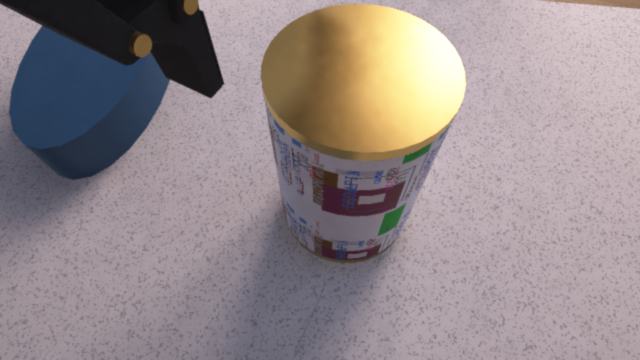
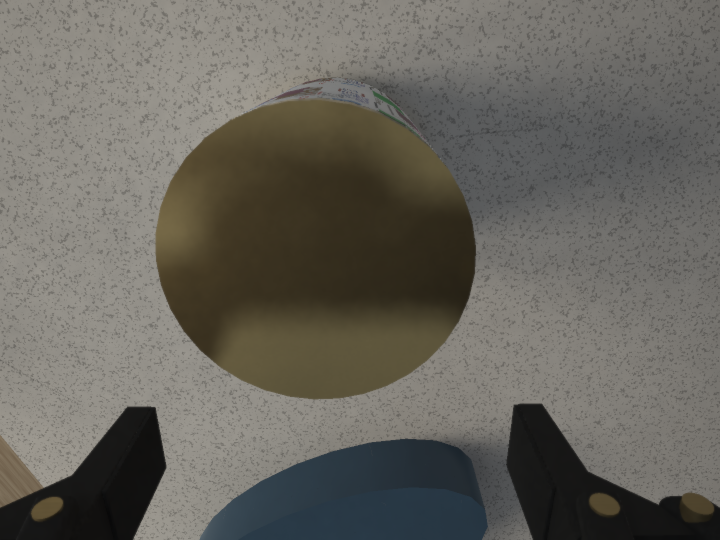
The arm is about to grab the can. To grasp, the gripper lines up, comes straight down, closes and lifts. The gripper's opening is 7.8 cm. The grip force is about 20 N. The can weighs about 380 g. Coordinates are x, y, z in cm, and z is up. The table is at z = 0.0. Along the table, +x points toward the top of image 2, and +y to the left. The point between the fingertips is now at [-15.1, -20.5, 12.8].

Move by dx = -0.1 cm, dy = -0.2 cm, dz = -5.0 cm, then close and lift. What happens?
It slips out as the fingers close.
